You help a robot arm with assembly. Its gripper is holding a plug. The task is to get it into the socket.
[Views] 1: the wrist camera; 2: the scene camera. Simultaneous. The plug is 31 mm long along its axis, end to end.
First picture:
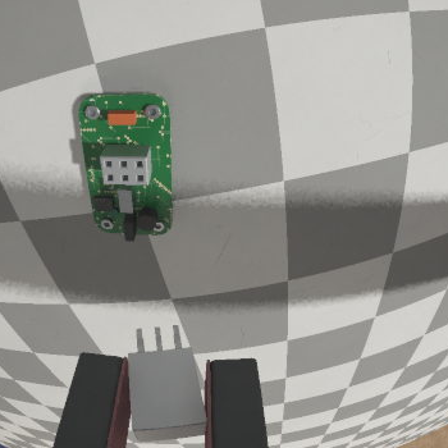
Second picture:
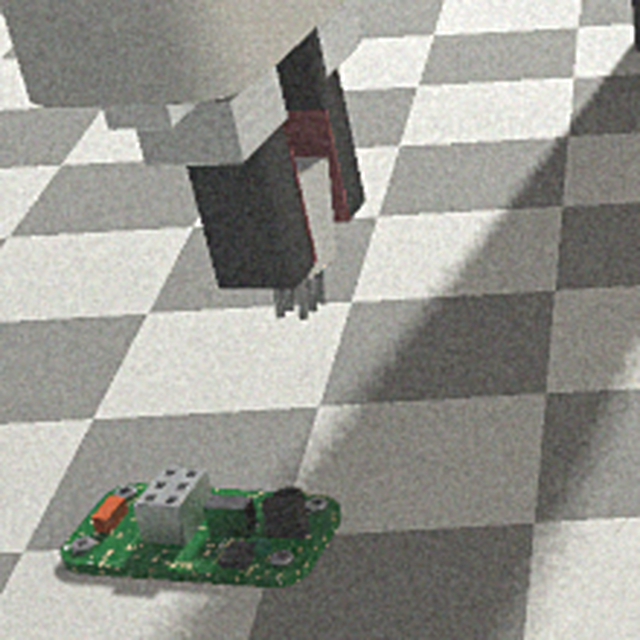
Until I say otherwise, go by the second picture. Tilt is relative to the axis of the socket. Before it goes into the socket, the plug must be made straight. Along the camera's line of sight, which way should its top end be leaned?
Toward the camera
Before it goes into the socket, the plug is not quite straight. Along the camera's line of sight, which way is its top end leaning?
Away from the camera
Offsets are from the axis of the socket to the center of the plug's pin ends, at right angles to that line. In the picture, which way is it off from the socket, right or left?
right
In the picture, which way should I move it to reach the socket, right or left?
left
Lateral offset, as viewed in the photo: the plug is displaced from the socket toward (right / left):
Right
